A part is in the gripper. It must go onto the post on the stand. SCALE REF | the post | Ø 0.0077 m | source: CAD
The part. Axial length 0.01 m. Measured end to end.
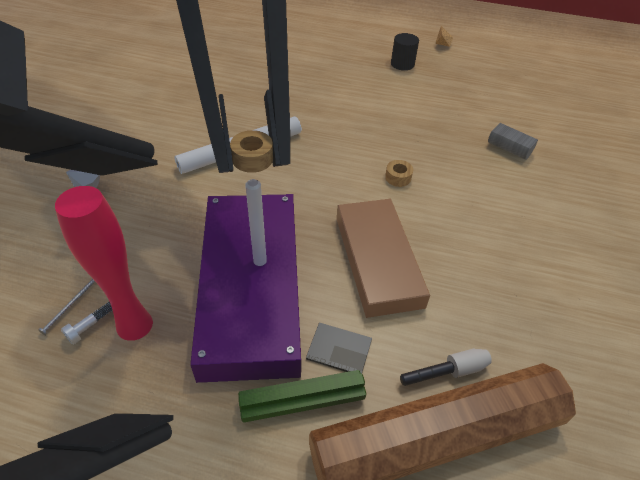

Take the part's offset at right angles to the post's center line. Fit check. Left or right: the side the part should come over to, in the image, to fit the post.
Left

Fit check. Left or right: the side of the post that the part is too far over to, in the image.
Right
